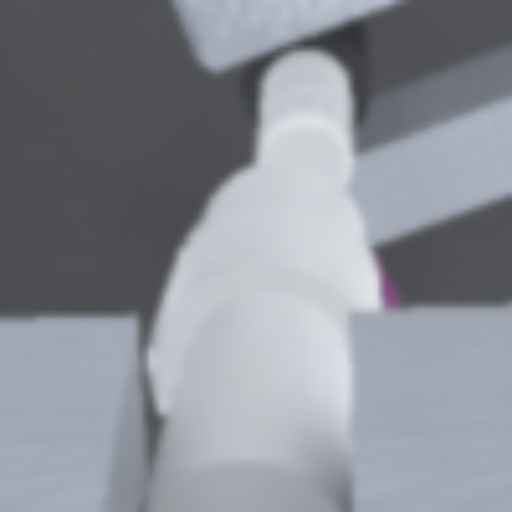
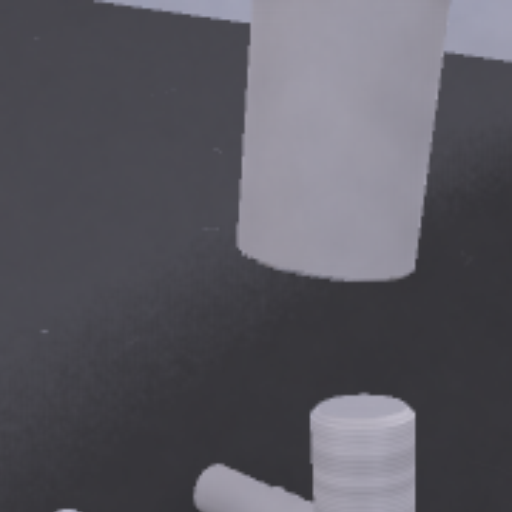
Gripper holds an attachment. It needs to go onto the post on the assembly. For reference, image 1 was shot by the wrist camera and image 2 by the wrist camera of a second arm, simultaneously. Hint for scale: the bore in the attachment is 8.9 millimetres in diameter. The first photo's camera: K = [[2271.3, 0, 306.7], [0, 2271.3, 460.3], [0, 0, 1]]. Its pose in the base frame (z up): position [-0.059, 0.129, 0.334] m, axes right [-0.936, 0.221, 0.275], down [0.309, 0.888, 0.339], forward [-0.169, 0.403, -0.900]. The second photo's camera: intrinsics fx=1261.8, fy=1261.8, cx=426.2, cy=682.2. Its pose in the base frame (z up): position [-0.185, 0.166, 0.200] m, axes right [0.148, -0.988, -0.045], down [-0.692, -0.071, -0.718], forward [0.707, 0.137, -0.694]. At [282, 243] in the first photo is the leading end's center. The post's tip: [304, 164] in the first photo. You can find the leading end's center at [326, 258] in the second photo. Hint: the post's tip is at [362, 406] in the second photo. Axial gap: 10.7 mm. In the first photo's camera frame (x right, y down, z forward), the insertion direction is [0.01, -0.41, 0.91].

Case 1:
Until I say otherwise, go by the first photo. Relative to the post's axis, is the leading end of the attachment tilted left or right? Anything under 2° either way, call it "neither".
neither
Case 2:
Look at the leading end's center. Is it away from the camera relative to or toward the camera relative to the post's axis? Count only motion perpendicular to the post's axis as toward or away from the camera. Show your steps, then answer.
The first photo: leading end at [282, 243], post at [304, 164]
The second photo: leading end at [326, 258], post at [362, 406]
Let g be the gap along the axis, d the offset away from the first photo's camera, and s the offset to the right in the first photo
s ≈ -1.7 mm
In the first photo it looks 6.6 mm out along the axis: 0.29 g + 0.96 d + 0.01 s = 6.6
In the second photo it looks 11.1 mm out along the axis: 0.97 g + 0.12 d - 0.23 s = 11.1
Solving: g = 10.6 mm, d = 3.7 mm
Answer: away
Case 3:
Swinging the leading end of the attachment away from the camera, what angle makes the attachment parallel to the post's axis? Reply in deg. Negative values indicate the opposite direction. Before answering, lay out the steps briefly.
Leading end at [282, 243]
50 mm back along its center line: [264, 388]
If it were straight, that would be at [269, 501]
The difference has a component of 108.4 px toward the camera
At about 14.53 px/mm, that's 108.4 / 14.53 = 7.5 mm
Its back end leans asin(7.5 / 50) = 9° that way, so its leading end points away from the camera
Answer: -9
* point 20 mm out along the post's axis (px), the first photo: [302, 238]
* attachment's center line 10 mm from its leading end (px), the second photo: [339, 119]
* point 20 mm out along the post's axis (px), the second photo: [355, 130]
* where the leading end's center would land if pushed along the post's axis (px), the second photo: [331, 396]
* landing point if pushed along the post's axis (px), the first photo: [284, 203]
